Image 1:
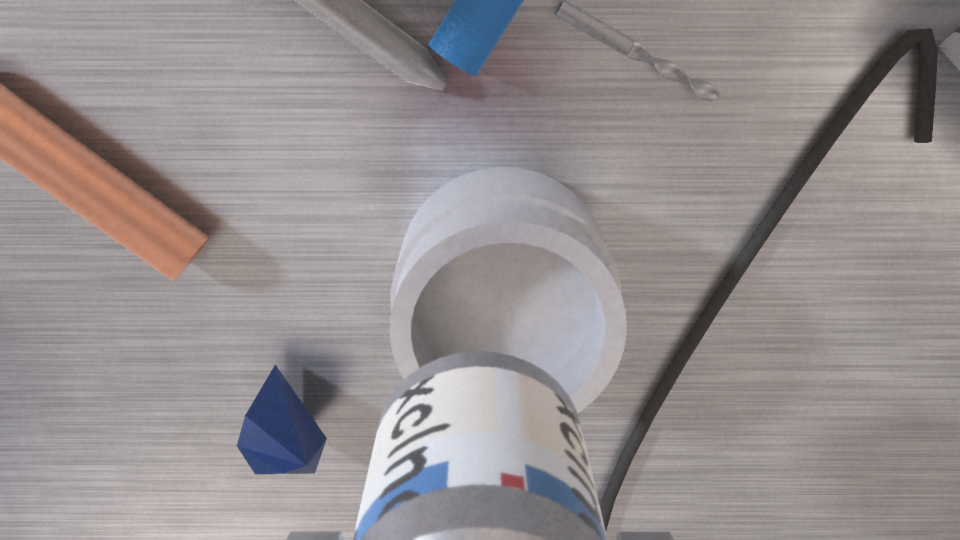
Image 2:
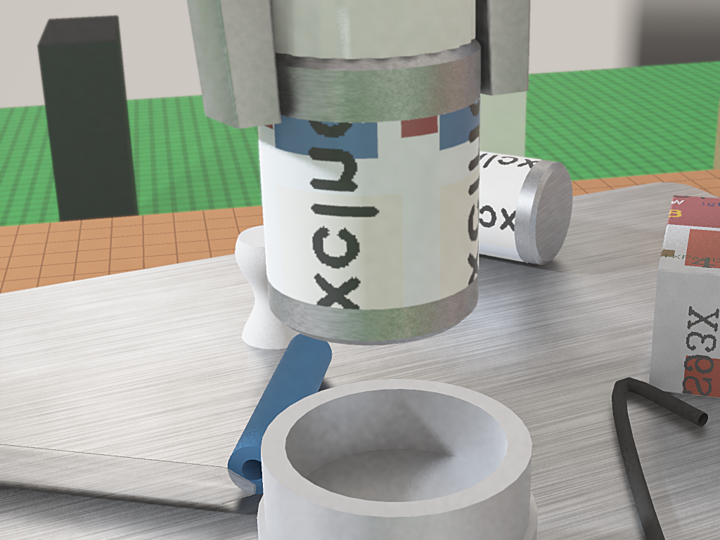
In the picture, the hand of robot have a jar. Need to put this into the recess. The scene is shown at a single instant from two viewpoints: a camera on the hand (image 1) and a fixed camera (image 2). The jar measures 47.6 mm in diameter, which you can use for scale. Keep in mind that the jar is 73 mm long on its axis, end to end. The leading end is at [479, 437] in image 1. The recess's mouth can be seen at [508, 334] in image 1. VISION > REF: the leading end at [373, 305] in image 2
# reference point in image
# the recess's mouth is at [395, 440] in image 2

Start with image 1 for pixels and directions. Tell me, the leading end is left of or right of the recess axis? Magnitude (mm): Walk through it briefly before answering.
Leading end at [479, 437], recess at [508, 334]
Gap along the axis ≈ 40.7 mm
Pushed straight in, it lands at [479, 354]
Its miss has a component of 29.1 px left
Scale that way ≈ 3.51 px/mm
Offset = 29.1 / 3.51 = 8.3 mm
So: Left, 8.3 mm
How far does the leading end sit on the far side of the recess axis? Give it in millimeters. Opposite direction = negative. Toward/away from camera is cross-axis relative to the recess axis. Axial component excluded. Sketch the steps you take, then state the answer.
Image 1: leading end at [479, 437], recess at [508, 334]
Image 2: leading end at [373, 305], recess at [395, 440]
Let g be the gap along the axis, d the offset away from image 1's camera, and s the offset to the right in image 1
s ≈ -8.3 mm
In image 1 it looks 23.6 mm out along the axis: 0.45 g + 0.89 d + 0.04 s = 23.6
In image 2 it looks 30.6 mm out along the axis: 0.87 g - 0.45 d + 0.23 s = 30.6
Solving: g = 40.6 mm, d = 6.3 mm
So: 6.3
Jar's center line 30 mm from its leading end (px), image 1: [479, 524]
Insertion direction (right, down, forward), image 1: [0.00, -0.37, 0.93]
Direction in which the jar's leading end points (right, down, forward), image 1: [0.00, -0.36, 0.93]
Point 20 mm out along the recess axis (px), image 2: [394, 368]
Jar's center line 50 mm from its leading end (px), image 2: [368, 89]
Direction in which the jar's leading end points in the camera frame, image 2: [0.03, 0.93, 0.36]
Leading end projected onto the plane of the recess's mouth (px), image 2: [377, 460]
